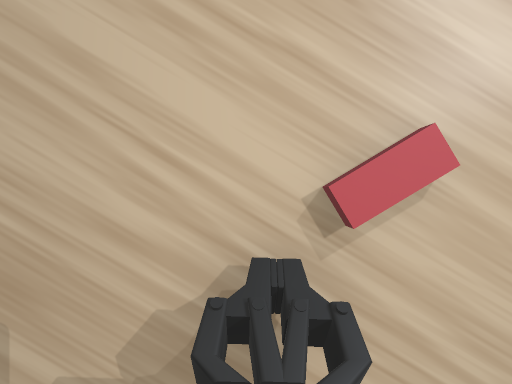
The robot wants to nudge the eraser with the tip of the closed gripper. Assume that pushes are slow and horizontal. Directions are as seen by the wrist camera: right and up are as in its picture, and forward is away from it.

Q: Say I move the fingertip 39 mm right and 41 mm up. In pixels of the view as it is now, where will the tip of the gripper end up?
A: (360, 182)

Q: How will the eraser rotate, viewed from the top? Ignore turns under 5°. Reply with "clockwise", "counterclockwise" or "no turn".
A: clockwise

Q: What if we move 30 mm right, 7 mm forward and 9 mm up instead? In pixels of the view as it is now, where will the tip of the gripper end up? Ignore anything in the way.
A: (336, 250)
